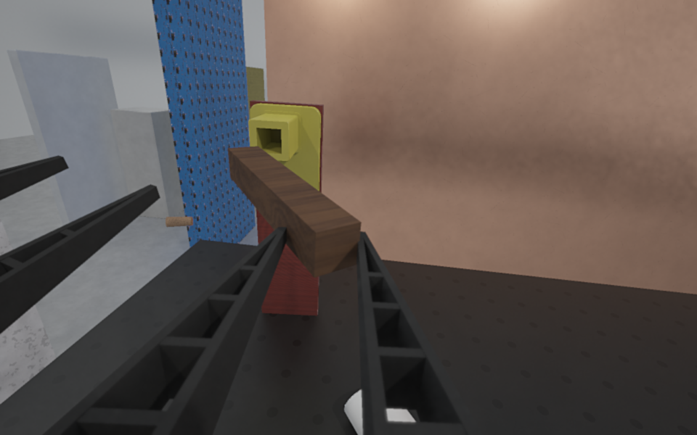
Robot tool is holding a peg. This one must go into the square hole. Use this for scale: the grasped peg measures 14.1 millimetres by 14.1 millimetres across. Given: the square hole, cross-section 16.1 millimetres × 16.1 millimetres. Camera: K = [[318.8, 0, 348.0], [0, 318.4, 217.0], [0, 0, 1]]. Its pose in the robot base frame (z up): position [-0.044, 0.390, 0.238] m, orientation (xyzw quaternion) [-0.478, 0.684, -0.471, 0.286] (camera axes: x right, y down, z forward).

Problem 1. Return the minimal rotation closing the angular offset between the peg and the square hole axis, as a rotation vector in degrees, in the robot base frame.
[1, 3, -33]
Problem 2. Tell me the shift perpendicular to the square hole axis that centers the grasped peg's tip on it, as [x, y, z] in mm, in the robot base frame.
[0.8, 1.9, -0.6]
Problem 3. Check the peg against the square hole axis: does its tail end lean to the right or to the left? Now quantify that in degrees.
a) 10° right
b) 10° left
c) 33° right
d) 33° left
c
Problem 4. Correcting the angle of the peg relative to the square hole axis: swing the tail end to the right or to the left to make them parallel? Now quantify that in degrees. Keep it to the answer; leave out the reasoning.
Left, 33°
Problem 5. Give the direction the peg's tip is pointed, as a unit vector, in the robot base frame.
[0.98, 0.18, 0.05]
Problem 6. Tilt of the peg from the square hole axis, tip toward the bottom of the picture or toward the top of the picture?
Up
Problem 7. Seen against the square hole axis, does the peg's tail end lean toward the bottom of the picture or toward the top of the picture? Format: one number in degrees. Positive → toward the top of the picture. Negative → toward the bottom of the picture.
-5
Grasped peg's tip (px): [244, 161]
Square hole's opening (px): [269, 140]
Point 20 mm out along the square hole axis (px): [261, 146]
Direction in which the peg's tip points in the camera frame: [-0.54, -0.41, 0.74]
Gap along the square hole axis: 60.7 mm
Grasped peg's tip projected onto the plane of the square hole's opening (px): [272, 140]
